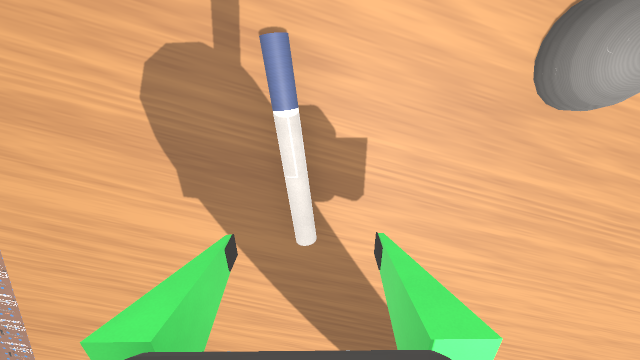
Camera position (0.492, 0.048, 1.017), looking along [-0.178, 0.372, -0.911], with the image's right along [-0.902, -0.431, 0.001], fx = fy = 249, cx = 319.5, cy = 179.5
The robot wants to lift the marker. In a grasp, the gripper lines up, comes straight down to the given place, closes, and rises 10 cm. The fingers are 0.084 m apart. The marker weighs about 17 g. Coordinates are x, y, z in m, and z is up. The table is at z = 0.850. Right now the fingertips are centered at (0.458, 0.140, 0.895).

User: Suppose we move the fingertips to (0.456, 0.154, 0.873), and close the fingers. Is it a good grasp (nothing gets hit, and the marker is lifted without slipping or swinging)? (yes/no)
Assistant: no

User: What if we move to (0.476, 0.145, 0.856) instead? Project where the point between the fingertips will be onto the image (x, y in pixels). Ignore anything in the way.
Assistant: (283, 206)

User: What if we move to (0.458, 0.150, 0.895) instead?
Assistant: (298, 255)
